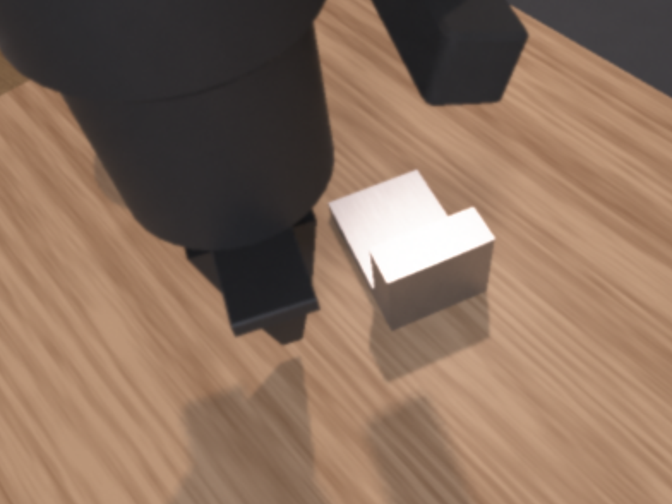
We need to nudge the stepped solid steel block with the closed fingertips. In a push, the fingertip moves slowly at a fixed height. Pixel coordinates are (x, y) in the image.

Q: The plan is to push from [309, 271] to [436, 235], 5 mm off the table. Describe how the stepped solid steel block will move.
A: It slides, and turns clockwise by about 45° (seen from above).
